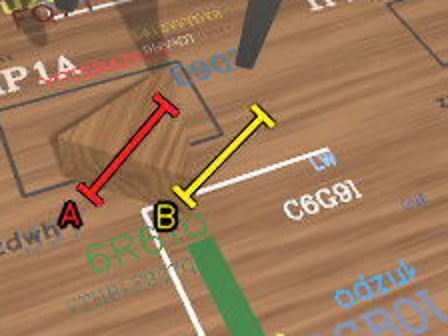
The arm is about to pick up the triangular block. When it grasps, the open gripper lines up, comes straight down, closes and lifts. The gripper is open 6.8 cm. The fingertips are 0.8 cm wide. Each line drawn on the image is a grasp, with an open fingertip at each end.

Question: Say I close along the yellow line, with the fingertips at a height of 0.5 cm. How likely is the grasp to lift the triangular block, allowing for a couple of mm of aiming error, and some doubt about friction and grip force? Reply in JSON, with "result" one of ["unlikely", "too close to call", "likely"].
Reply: {"result": "unlikely"}
